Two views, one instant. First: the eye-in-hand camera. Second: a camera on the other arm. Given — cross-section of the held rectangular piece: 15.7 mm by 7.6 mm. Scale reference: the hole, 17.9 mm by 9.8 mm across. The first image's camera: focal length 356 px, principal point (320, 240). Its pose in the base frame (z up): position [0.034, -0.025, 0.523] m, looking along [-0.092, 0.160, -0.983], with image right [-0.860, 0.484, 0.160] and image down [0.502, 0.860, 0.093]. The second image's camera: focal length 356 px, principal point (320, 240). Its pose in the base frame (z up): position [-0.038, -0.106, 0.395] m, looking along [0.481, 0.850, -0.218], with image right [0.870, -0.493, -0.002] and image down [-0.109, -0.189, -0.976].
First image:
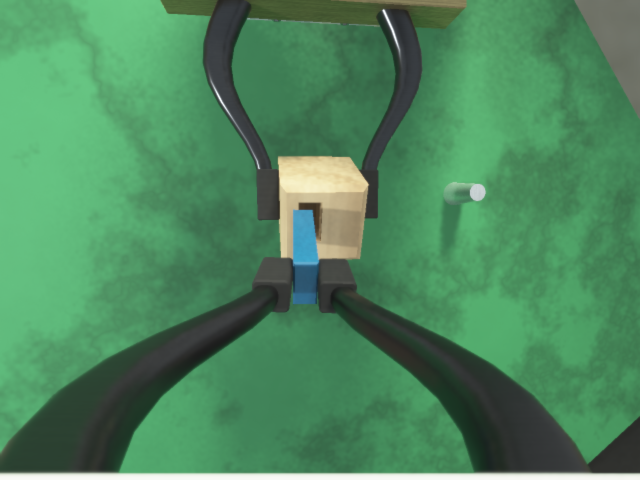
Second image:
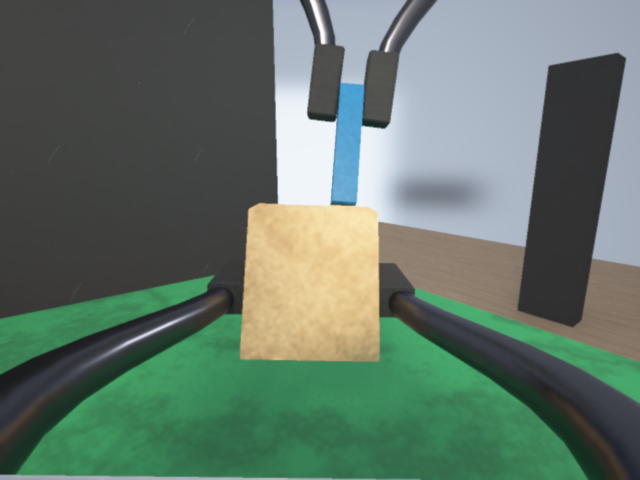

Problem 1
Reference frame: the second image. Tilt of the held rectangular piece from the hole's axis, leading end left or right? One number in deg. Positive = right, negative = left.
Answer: -3.3
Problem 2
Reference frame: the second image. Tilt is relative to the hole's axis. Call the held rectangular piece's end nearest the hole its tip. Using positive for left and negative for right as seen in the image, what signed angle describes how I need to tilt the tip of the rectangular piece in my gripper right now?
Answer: -3.3°
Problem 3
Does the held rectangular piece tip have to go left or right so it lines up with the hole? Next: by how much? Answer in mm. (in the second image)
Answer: left, 3.3 mm
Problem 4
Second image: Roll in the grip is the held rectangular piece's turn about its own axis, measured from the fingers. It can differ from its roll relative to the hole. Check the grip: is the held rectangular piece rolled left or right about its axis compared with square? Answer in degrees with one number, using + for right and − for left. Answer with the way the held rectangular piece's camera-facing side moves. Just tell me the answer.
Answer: 0.1
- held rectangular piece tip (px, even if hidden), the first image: (302, 227)
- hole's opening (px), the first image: (310, 222)
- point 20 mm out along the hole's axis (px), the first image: (315, 247)
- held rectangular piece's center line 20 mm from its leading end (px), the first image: (303, 251)
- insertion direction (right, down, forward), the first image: [-0.12, -0.49, 0.87]
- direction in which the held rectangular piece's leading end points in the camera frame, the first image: [-0.07, -0.47, 0.88]
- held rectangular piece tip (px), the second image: (342, 209)
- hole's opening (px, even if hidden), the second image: (331, 217)
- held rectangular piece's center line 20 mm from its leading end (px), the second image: (346, 151)
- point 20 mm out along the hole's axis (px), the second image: (332, 158)
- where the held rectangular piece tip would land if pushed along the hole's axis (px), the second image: (342, 218)
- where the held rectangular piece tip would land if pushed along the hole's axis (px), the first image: (301, 224)
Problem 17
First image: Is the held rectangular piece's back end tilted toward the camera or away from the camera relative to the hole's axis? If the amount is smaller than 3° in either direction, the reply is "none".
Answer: none
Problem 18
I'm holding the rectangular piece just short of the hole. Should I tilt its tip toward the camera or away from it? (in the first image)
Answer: Toward the camera.
